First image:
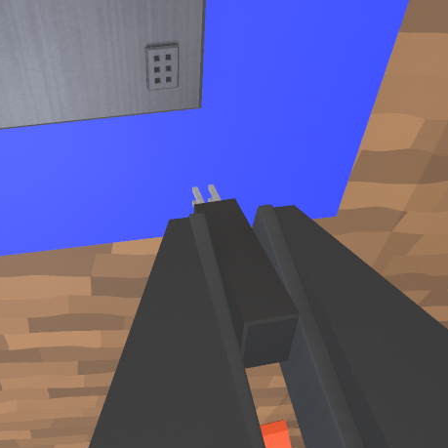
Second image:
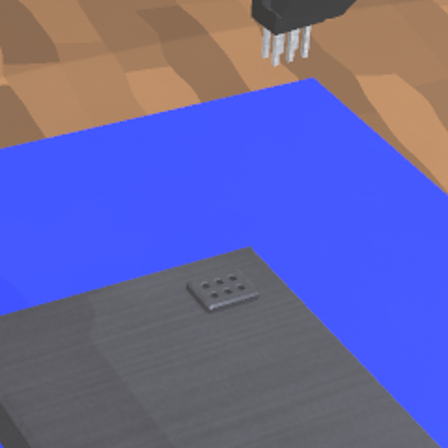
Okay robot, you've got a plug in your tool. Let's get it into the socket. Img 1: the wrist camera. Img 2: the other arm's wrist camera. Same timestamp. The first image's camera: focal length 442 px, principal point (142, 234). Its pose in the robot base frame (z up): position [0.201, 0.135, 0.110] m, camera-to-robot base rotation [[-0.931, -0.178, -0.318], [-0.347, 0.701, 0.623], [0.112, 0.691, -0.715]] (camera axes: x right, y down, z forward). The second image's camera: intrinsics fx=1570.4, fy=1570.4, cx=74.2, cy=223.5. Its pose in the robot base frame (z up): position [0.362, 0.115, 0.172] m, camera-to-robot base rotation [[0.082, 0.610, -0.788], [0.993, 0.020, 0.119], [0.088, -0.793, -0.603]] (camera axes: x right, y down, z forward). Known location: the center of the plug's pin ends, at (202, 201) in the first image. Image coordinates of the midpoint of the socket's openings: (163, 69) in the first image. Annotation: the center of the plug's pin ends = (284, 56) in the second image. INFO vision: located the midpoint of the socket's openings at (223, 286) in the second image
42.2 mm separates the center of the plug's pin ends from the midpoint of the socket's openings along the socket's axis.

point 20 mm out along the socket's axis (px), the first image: (178, 113)
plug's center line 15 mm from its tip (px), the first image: (231, 264)
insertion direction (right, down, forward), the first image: [-0.11, -0.69, 0.71]
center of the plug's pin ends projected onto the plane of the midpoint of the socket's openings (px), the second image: (240, 281)
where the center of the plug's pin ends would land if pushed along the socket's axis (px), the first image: (163, 83)
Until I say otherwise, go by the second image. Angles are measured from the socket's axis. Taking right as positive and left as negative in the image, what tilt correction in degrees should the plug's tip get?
-5°
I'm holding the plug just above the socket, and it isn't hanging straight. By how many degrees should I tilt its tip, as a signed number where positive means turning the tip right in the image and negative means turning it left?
-5°
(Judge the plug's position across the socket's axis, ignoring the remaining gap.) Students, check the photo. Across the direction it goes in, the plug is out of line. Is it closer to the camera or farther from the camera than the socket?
Farther
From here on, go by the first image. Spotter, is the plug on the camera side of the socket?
No
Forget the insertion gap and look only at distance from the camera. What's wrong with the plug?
Too far from the camera.
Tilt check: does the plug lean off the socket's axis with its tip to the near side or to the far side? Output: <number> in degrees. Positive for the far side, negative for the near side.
+3
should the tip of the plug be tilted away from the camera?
no
